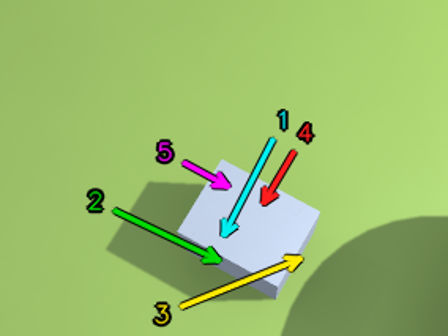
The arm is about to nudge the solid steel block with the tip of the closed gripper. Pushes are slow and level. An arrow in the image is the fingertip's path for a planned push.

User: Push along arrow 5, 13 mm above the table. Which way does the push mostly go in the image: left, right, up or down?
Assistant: right

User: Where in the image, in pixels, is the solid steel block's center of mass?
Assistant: [249, 232]

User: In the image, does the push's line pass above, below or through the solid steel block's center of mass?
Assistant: Above it

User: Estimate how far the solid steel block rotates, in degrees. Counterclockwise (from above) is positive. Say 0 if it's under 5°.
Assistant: -11
